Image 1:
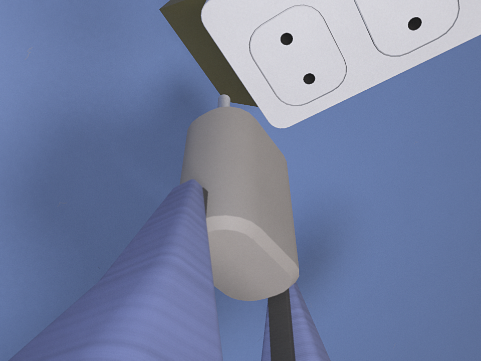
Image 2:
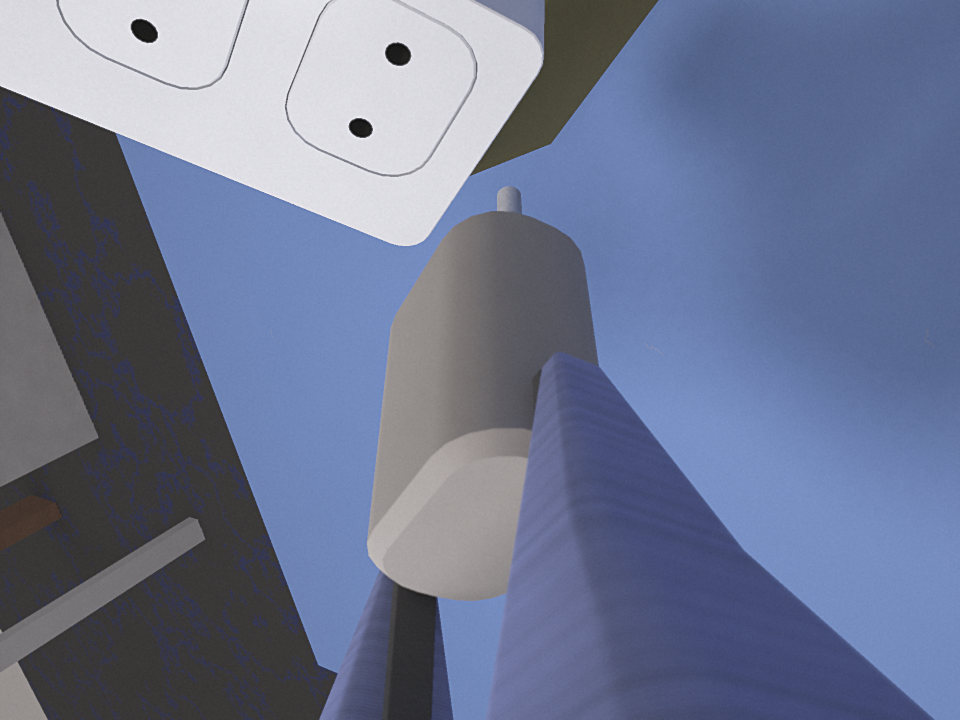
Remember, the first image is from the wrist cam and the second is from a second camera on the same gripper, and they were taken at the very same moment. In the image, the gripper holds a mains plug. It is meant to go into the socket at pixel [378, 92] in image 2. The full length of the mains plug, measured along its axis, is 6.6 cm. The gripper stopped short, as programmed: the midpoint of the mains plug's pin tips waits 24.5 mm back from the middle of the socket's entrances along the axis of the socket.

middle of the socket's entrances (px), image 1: (298, 59)
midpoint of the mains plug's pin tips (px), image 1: (238, 116)
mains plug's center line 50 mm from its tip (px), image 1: (238, 222)
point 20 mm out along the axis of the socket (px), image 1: (299, 82)
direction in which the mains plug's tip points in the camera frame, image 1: [0.00, -0.71, 0.70]
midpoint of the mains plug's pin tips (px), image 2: (483, 233)
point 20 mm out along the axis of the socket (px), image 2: (364, 159)
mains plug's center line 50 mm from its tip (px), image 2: (484, 442)
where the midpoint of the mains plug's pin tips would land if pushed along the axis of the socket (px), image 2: (490, 149)
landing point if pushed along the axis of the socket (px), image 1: (243, 87)

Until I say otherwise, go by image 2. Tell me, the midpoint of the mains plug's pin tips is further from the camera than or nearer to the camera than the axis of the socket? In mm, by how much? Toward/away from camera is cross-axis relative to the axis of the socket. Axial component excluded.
further, 8.9 mm

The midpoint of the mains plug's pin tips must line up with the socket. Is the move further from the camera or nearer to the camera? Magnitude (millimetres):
nearer, 8.9 mm

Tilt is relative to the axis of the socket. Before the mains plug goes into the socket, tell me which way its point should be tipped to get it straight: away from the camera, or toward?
Toward

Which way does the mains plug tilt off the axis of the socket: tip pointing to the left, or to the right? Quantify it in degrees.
left, 2°

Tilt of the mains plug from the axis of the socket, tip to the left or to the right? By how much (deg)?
left, 2°

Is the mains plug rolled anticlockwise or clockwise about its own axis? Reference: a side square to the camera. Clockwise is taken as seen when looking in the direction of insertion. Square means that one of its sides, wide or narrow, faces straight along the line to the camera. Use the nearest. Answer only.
clockwise

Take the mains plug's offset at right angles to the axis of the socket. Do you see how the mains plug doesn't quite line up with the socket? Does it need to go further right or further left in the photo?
It needs to go further left.

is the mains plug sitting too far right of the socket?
yes

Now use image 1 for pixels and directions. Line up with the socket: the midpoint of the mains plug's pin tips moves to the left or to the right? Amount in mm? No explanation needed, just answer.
right, 21.3 mm

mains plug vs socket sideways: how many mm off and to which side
21.3 mm, left

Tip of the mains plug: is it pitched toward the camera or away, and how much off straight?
Toward, 6°

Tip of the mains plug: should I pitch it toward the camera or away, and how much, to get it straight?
Away, 6°

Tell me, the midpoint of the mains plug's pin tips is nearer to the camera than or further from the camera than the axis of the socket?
further

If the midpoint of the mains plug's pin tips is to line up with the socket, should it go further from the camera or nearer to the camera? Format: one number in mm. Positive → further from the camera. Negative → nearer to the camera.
-13.1
